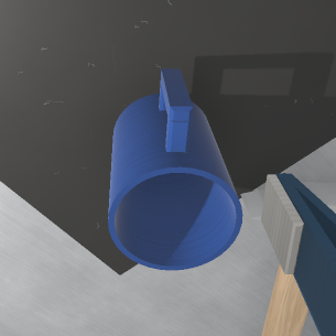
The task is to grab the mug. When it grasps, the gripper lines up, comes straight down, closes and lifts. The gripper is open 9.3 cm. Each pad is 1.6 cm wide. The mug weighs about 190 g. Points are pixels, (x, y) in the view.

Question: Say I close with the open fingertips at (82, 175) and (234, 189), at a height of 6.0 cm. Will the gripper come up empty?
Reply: No.
